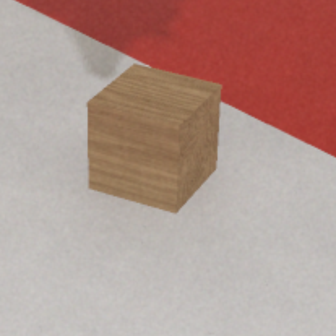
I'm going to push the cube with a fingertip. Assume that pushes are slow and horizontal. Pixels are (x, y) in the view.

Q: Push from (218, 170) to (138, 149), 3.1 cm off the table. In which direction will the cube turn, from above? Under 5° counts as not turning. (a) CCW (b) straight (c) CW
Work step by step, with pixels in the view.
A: In the view, it goes mostly left.
The center of mass is at (154, 136).
The push's line passes below the center of mass.
Pushing left, below the center of mass, turns it clockwise.
Answer: c
